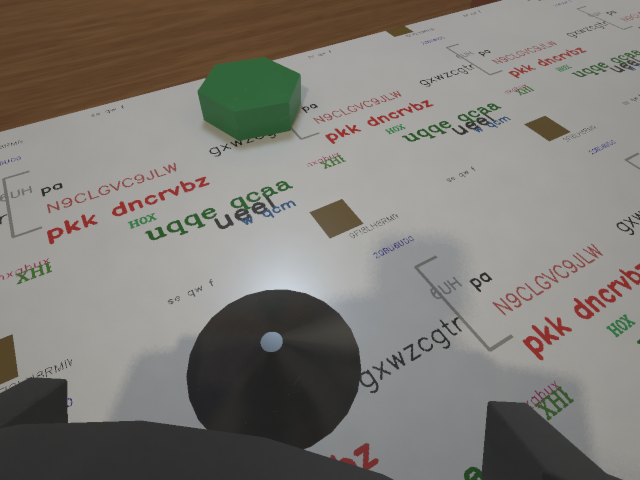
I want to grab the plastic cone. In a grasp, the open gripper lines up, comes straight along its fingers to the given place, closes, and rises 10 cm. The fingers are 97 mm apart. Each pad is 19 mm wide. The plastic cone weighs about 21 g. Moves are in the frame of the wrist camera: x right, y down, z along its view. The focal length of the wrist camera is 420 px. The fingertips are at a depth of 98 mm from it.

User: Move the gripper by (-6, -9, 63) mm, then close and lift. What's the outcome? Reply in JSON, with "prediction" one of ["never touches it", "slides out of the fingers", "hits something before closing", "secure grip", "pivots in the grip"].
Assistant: {"prediction": "slides out of the fingers"}
